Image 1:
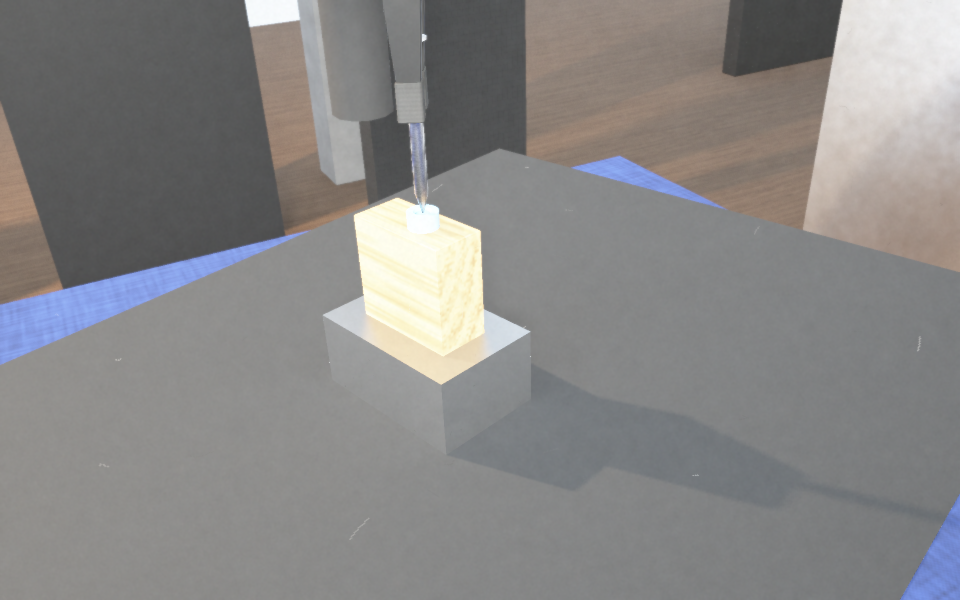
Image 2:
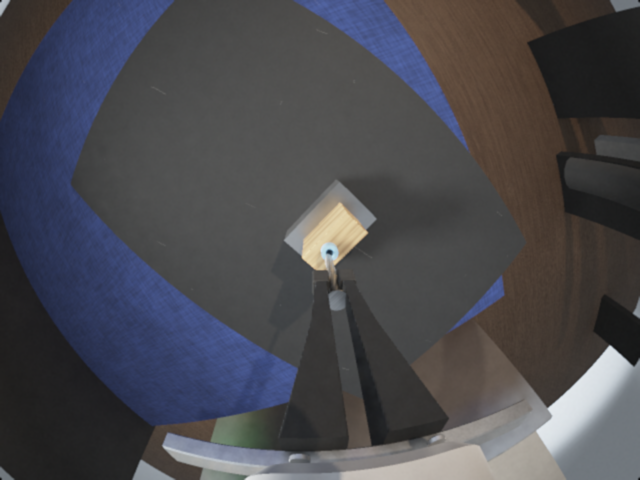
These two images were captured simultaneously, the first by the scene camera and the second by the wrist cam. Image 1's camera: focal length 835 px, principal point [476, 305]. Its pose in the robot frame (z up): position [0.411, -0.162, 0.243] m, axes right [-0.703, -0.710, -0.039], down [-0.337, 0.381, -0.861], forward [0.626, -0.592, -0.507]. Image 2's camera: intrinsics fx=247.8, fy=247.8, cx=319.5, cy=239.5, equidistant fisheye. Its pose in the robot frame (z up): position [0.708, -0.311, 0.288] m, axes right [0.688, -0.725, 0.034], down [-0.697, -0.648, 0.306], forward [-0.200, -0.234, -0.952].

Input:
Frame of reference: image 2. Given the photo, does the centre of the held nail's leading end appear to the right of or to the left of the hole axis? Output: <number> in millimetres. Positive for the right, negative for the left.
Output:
-2
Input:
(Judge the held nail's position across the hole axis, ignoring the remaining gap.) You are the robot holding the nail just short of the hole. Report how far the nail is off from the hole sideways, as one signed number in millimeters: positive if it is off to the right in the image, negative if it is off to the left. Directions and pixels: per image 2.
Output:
-2 mm
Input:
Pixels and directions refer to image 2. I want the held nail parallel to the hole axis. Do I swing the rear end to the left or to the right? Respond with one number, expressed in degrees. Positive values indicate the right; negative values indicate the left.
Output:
-0.6
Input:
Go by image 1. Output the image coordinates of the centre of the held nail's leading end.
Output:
[423, 212]
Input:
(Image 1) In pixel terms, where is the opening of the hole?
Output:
[422, 211]
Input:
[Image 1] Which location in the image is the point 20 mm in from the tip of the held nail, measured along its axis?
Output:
[419, 168]
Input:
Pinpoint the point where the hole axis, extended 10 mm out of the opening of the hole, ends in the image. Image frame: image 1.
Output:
[420, 189]
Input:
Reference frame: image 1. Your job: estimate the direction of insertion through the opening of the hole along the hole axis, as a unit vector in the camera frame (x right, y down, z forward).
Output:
[0.04, 0.86, 0.51]
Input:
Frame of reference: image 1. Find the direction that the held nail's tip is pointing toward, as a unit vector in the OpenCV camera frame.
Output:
[0.04, 0.87, 0.50]
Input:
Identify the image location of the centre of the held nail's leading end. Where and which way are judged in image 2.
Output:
[327, 254]
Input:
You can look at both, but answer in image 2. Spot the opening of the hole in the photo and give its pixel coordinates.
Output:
[329, 253]
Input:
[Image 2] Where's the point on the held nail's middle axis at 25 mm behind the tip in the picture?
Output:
[330, 266]
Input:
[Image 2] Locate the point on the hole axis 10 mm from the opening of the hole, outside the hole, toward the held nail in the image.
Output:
[330, 257]
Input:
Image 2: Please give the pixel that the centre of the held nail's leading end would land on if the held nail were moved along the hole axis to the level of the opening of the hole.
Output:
[327, 253]
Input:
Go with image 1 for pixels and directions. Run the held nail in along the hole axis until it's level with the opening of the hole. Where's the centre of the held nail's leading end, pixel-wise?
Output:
[423, 212]
